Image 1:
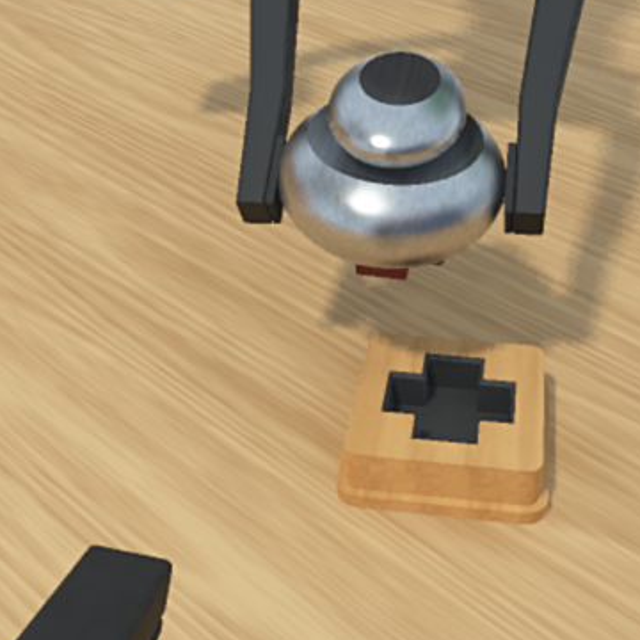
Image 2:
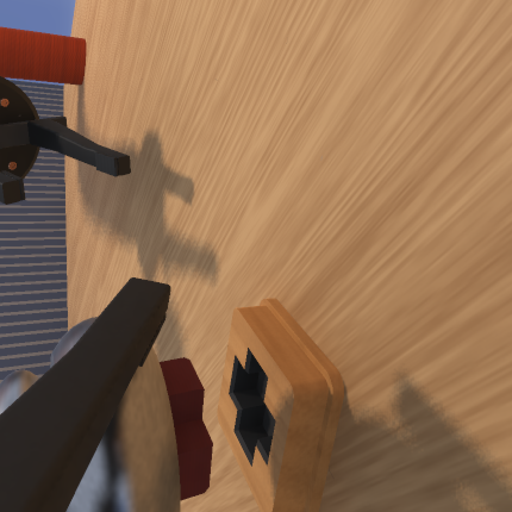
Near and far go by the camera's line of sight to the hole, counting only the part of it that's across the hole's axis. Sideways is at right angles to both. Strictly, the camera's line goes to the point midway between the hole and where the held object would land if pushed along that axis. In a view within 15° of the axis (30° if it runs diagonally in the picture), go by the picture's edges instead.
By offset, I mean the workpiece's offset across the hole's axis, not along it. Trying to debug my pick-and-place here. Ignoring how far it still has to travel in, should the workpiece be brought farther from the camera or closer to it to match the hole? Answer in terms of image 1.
Closer
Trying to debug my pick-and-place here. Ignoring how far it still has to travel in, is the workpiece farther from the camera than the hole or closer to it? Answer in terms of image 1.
Farther
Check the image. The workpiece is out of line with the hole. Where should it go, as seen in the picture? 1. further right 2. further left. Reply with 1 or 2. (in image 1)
1
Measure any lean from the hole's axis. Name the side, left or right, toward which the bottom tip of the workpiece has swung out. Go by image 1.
left
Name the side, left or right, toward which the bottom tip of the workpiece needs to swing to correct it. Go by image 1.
right
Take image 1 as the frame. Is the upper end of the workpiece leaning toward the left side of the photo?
No
